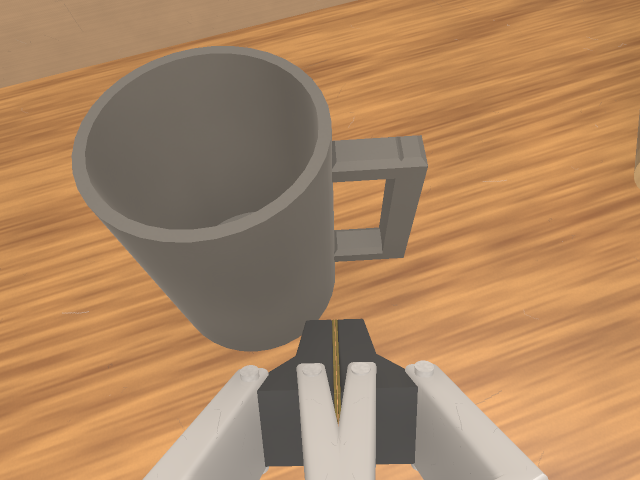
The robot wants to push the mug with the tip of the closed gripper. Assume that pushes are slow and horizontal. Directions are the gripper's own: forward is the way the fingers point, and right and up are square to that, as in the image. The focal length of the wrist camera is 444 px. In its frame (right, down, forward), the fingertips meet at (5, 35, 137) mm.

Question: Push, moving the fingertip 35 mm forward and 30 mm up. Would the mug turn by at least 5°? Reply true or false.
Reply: true

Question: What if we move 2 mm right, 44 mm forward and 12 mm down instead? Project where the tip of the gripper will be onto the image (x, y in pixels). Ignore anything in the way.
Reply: (339, 314)

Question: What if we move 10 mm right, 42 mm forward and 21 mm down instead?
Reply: (358, 335)

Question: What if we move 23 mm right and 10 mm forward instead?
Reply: (406, 333)
